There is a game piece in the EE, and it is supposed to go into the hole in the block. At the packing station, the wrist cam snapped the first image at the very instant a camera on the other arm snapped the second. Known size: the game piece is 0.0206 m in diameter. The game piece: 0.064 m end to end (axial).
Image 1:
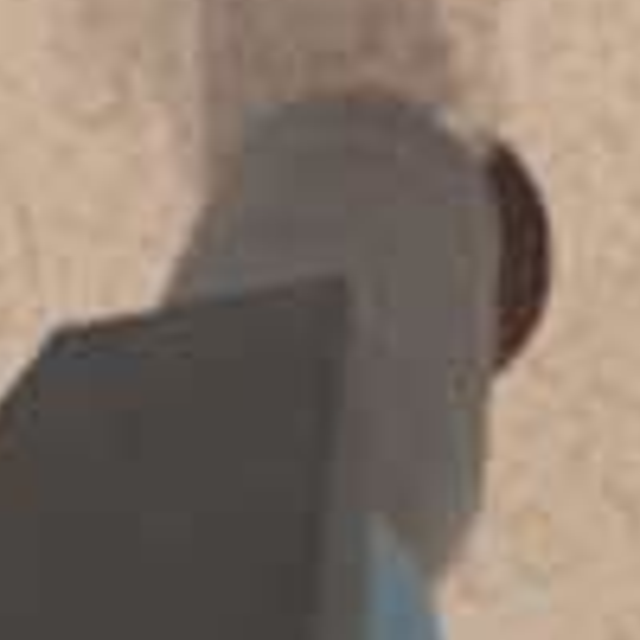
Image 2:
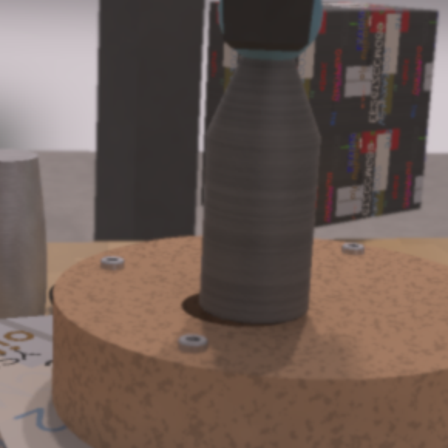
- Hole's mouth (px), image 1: [394, 254]
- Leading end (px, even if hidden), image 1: [351, 235]
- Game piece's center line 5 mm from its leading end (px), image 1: [344, 262]
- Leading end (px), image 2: [253, 306]
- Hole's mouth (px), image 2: [240, 307]
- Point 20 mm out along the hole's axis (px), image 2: [245, 204]
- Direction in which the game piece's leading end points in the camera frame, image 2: [-0.04, 0.97, 0.25]
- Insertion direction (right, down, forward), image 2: [-0.05, 0.97, 0.24]
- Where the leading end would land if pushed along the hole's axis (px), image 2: [253, 311]
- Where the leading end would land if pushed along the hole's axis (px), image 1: [352, 229]

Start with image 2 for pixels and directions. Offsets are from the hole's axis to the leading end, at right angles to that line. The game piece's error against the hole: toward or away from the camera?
Toward

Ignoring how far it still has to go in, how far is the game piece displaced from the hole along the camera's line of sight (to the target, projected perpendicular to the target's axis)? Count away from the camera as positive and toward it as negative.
-2.2 mm

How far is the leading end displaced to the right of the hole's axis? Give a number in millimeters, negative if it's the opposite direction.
2.6

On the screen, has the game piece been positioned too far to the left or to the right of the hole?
It has been positioned too far to the right.

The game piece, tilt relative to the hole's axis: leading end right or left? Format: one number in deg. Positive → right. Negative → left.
0.0
